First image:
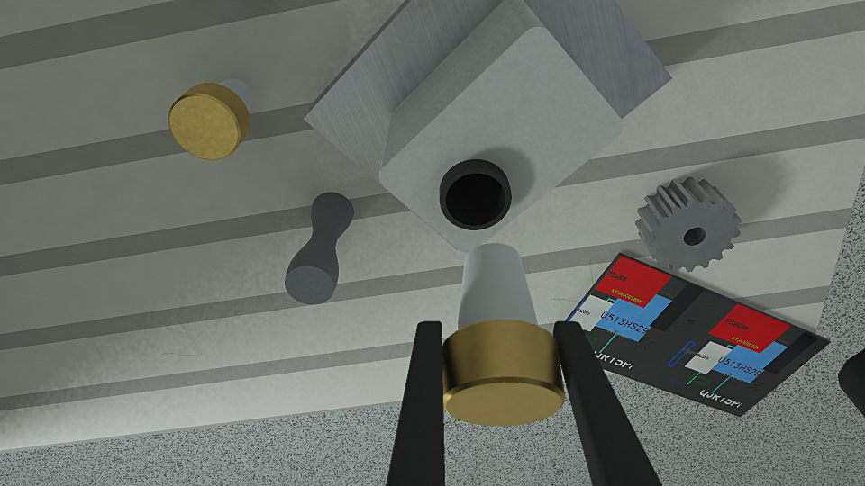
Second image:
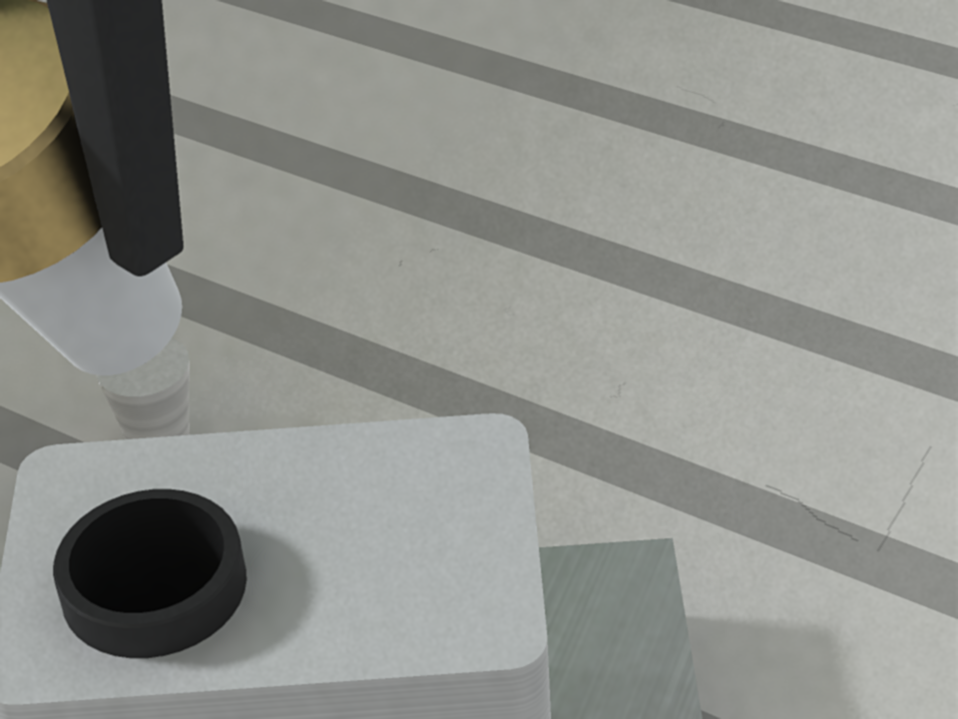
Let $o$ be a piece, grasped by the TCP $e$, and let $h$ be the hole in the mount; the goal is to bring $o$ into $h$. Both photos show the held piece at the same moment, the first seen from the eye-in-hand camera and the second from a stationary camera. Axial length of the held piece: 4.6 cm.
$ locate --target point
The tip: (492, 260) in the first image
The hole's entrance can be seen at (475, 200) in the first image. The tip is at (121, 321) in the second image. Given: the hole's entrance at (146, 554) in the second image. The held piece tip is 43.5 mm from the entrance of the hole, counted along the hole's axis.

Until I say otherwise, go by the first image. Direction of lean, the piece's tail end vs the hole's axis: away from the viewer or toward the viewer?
away
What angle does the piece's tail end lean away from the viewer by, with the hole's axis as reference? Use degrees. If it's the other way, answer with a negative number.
18
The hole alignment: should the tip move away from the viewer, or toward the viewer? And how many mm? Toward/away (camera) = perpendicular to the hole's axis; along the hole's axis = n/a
2.9 mm away
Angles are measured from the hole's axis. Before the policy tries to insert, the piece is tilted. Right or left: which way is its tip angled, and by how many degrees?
Right, 4 degrees
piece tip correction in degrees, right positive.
-4
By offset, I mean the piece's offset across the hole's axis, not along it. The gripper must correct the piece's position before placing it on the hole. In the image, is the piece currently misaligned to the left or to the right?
To the right
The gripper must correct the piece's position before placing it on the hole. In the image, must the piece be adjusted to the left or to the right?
To the left
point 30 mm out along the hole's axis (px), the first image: (481, 244)
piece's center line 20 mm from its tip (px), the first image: (496, 317)
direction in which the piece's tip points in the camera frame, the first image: [0.01, -0.78, 0.62]
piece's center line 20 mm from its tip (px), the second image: (55, 229)
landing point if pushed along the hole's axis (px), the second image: (172, 547)
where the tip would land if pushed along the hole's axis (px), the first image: (481, 192)
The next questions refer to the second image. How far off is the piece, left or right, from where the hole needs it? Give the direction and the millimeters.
3.9 mm right
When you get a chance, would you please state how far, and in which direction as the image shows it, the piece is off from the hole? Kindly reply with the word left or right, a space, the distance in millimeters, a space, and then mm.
right 3.9 mm
